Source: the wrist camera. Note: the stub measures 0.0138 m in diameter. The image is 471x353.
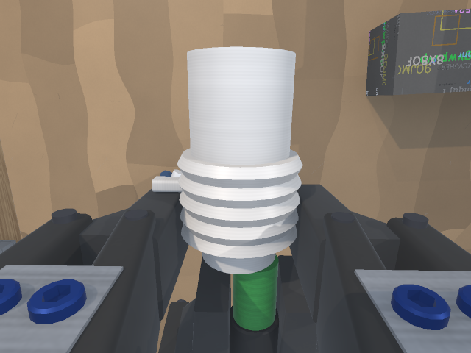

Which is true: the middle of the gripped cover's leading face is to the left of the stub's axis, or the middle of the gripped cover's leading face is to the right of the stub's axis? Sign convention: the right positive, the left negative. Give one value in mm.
-5.2
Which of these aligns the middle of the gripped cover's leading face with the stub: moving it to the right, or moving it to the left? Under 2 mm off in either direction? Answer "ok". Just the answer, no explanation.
right
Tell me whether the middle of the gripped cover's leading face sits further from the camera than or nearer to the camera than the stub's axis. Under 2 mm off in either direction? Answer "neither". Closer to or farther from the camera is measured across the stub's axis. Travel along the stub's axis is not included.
neither
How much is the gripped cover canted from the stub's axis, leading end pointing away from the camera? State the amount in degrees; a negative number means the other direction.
0
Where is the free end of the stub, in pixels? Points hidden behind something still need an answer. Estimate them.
(255, 258)
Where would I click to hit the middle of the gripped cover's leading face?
(238, 252)
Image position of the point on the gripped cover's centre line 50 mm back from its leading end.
(240, 80)
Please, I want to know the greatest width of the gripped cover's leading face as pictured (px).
73 px
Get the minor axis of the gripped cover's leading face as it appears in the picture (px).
40 px
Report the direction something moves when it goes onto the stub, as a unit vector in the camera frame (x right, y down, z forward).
[-0.01, 0.96, 0.29]
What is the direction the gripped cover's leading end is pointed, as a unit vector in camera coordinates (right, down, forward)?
[-0.01, 0.96, 0.28]
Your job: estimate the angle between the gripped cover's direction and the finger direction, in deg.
90°
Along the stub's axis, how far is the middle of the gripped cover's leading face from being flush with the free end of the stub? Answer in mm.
1.8 mm
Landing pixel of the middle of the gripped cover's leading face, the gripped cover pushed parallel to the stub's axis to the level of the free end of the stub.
(238, 257)
